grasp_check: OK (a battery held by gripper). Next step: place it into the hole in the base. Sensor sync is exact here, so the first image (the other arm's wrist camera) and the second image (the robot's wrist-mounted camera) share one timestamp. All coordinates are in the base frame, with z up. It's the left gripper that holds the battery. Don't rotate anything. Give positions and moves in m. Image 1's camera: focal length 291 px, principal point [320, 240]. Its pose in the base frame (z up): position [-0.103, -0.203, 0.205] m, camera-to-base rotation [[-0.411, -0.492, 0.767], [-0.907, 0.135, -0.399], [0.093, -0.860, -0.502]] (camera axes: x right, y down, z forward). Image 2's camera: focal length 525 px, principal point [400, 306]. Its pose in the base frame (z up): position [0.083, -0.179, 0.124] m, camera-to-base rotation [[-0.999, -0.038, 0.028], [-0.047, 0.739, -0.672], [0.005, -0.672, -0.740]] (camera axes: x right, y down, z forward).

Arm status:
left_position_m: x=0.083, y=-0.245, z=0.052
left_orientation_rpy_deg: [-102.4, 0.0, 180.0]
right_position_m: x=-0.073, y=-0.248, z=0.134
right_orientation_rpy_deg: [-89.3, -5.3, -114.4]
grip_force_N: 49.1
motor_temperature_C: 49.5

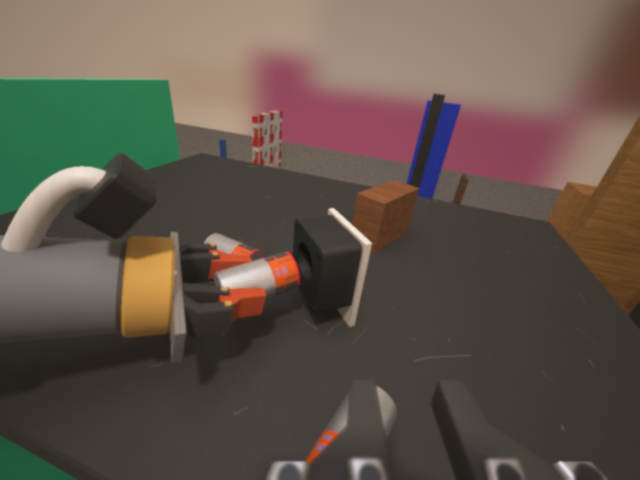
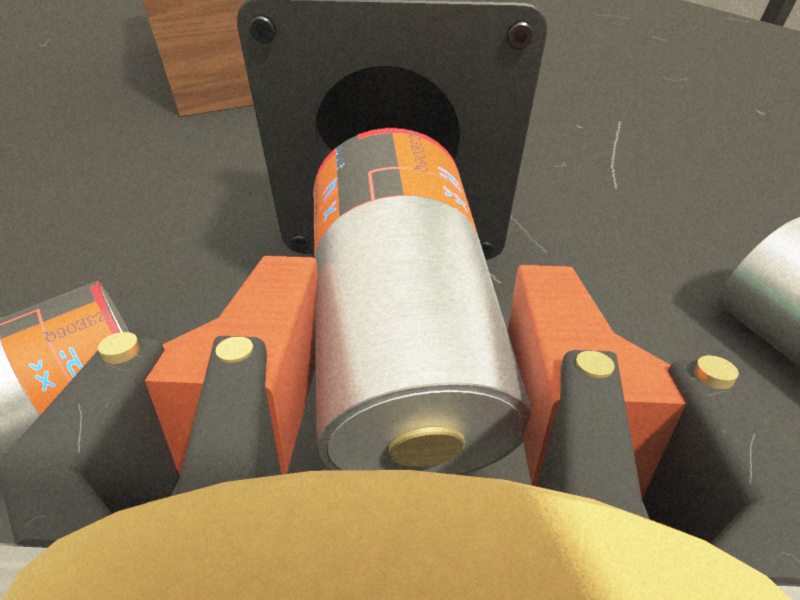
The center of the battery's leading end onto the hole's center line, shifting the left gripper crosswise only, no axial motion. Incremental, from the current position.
x=0.001, y=0.000, z=0.006

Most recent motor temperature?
49.5 C
